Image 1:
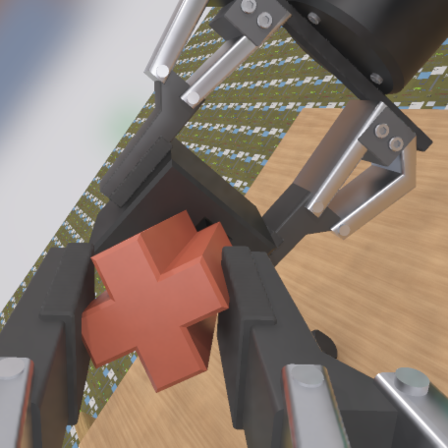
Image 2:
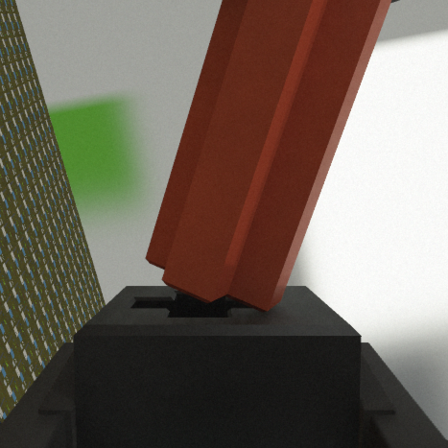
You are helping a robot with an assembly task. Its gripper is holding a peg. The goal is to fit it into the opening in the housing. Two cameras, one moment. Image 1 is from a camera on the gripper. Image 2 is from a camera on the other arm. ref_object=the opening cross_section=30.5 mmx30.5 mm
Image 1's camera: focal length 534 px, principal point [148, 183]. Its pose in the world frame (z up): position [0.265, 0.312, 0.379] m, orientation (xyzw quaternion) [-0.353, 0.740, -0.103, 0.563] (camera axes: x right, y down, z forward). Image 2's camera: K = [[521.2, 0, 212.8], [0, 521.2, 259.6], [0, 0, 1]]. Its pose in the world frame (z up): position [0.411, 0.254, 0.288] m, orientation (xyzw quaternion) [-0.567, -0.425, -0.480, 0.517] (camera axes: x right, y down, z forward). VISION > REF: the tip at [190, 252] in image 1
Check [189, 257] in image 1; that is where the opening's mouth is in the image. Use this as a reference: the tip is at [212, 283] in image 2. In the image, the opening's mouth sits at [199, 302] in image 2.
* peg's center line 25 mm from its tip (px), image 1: [183, 262]
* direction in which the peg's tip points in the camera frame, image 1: [0.17, 0.00, 0.99]
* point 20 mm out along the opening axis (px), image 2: [199, 214]
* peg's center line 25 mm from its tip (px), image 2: [248, 174]
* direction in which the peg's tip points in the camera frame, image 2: [-0.31, 0.93, 0.22]
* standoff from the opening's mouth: 4.7 mm
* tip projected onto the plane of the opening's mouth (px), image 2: [212, 305]
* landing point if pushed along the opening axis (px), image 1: [189, 247]
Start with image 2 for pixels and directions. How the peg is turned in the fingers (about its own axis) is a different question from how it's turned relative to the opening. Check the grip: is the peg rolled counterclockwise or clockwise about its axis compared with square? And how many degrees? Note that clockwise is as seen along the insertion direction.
28° counterclockwise
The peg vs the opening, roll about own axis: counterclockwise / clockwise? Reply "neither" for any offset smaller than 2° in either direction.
clockwise
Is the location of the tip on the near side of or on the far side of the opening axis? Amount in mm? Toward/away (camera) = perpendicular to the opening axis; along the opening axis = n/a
3.3 mm to the near side
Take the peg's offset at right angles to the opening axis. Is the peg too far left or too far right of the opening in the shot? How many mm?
Right, 2.9 mm
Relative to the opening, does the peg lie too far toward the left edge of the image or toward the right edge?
It lies too far toward the right edge.
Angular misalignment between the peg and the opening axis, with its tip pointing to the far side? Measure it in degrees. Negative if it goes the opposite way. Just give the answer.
8
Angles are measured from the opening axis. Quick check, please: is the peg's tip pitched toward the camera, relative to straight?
No
